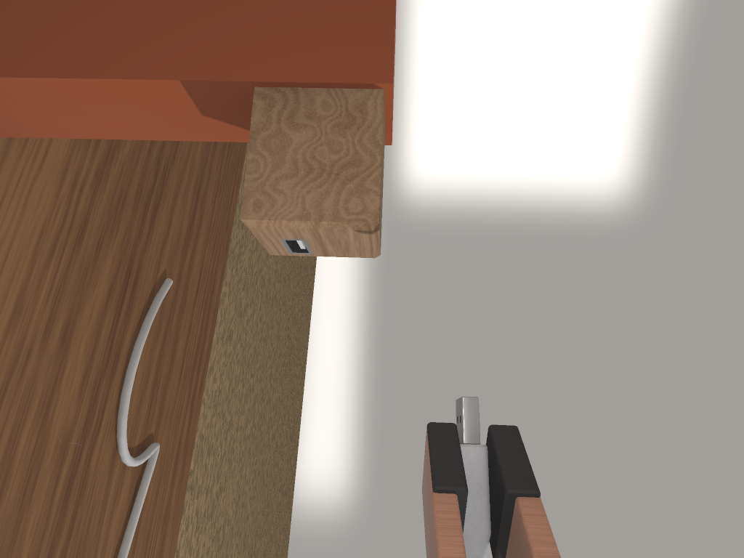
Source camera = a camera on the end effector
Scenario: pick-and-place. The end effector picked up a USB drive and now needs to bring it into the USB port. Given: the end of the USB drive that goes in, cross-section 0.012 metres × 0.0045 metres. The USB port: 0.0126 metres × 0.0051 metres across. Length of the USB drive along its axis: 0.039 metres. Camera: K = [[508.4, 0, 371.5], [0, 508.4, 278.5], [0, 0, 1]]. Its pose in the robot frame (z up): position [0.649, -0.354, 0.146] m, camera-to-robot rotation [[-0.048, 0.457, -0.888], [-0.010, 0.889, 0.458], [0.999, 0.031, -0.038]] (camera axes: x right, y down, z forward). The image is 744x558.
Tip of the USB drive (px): (466, 398)
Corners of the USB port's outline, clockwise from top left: (284, 240), (302, 240), (309, 253), (292, 252)
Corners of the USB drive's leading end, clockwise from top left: (455, 399), (461, 396), (478, 396), (471, 399)
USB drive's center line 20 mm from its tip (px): (469, 476)
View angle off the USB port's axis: 73.5°
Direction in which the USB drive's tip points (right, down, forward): [0.02, -0.95, 0.30]
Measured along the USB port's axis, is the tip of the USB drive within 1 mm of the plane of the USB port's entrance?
No
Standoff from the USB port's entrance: 41.9 mm
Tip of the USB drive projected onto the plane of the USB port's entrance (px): (466, 252)
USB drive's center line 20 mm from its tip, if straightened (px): (467, 475)
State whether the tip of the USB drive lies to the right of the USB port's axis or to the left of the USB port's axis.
Right
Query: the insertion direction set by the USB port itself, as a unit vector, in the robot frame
[-0.65, -0.76, 0.00]
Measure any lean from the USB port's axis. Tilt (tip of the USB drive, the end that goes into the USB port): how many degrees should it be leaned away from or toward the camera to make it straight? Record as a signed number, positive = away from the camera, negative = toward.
-3.8°
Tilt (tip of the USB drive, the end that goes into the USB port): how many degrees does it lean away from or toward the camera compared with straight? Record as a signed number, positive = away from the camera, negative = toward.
3.8°
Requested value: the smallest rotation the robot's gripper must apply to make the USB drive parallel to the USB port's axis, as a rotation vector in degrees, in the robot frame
[-1, 1, 4]
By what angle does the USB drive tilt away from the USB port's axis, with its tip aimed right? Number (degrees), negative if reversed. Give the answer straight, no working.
-0.9
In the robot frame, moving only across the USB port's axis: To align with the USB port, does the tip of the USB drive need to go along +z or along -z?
-z
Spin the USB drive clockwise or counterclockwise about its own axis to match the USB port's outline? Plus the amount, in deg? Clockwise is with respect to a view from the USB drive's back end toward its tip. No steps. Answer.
0.6° counterclockwise
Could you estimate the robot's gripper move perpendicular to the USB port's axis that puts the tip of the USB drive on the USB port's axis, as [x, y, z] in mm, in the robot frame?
[0.3, -0.3, -49.9]
